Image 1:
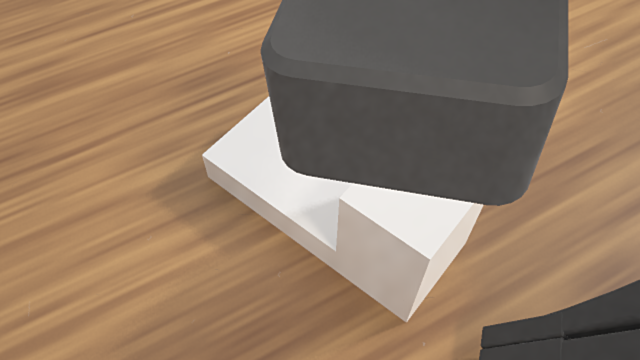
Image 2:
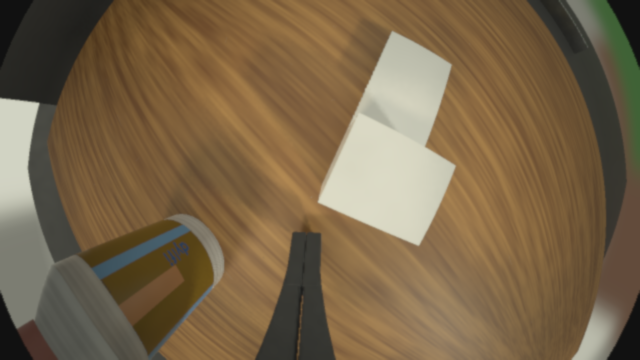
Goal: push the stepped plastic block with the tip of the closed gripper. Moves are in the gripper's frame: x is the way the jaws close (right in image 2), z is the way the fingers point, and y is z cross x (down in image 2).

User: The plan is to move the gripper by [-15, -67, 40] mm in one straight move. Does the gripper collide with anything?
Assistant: No.

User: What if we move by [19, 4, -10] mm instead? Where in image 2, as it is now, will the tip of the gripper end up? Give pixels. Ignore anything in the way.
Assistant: [343, 259]

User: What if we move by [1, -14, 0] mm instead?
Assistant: [307, 222]

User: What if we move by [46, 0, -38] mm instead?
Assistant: [404, 305]

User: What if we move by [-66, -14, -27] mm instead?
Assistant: [171, 255]
